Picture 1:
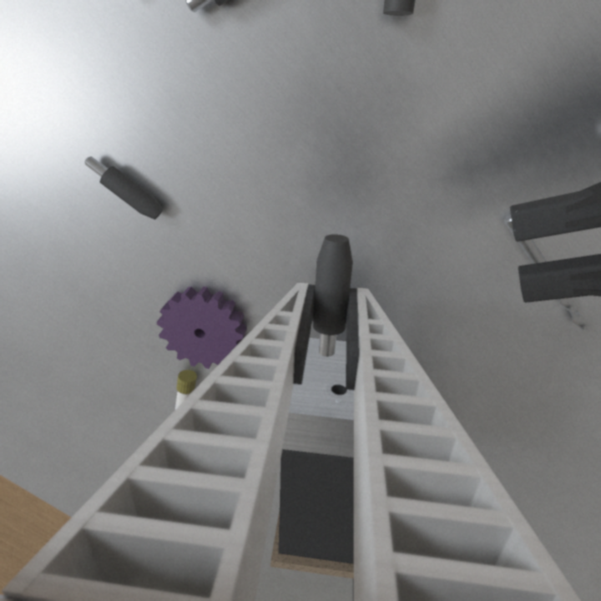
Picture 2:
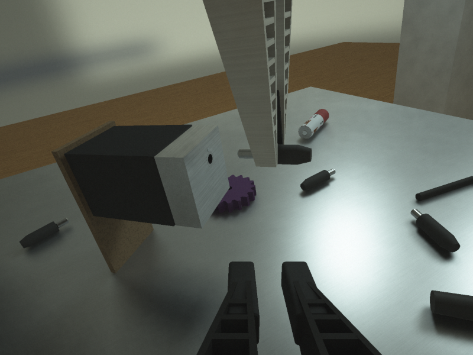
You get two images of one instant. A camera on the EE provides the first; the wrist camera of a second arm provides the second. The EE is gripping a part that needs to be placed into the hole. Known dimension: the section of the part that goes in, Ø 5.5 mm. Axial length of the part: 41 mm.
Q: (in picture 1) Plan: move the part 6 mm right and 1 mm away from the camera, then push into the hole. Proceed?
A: Yes. It's already straight, so go ahead.
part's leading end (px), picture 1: (326, 353)
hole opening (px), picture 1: (338, 389)
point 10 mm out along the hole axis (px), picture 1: (341, 367)
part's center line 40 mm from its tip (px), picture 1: (336, 241)
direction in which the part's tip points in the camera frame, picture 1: [-0.04, 0.88, 0.48]
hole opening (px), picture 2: (210, 158)
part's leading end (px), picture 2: (238, 153)
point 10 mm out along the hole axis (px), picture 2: (225, 159)
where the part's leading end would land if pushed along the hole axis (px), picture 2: (213, 152)
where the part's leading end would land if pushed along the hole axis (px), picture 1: (323, 390)

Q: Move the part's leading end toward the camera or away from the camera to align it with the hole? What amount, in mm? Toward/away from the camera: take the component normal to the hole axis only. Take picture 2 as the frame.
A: toward, 4 mm

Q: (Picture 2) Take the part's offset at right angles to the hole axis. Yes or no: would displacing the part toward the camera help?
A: Yes

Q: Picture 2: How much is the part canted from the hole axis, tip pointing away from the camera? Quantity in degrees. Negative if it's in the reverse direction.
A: 0
